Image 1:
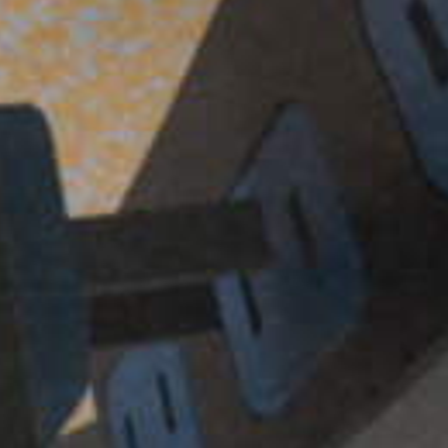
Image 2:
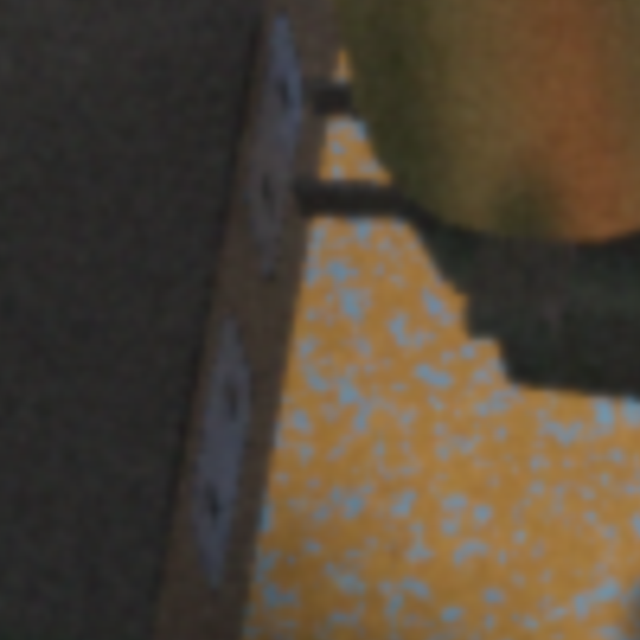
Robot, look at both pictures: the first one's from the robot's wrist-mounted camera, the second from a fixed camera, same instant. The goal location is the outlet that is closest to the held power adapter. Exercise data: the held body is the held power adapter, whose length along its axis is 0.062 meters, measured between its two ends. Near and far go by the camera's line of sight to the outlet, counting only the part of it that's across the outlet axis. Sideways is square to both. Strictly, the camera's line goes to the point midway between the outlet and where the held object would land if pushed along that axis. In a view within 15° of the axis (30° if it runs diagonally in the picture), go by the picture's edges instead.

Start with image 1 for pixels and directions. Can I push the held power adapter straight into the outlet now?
Yes. It's lined up and straight, so guide it straight in.
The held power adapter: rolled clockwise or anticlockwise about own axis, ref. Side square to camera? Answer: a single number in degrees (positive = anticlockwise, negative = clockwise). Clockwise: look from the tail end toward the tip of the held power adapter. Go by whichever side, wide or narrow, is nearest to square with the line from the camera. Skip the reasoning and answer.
25
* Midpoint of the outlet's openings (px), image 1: (275, 267)
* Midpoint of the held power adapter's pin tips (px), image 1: (239, 269)
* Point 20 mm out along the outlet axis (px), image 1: (33, 297)
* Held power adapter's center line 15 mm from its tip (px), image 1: (58, 291)
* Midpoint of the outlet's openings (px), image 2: (276, 143)
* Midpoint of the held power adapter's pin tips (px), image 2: (303, 147)
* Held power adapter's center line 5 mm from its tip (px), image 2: (348, 149)
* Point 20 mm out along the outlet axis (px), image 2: (456, 152)
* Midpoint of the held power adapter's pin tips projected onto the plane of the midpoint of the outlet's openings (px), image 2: (276, 145)
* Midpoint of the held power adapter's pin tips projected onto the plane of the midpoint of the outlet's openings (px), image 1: (274, 263)
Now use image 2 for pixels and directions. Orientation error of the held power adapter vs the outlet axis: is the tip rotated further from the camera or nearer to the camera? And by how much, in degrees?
0°
